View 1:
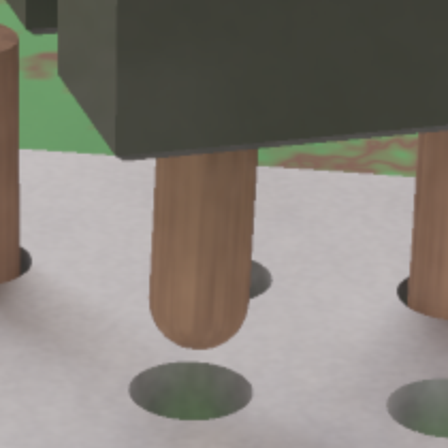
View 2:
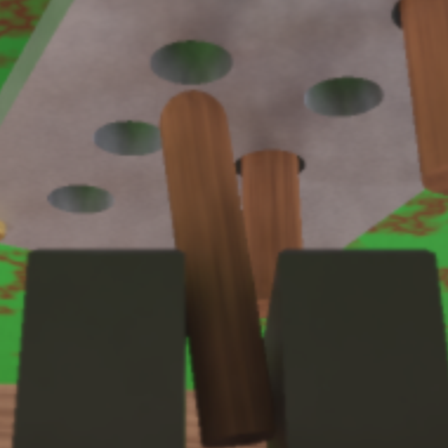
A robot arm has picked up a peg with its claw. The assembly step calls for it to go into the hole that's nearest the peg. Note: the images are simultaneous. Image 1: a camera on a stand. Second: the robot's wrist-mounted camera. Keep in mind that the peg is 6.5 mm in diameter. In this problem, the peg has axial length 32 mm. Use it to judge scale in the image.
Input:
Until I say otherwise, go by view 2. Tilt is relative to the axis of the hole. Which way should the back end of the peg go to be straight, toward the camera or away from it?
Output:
Toward the camera, by 4°.
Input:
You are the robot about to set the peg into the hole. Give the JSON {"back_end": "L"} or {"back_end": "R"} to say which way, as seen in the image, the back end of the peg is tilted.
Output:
{"back_end": "R"}
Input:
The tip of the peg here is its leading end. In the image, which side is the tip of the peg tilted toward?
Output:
Left
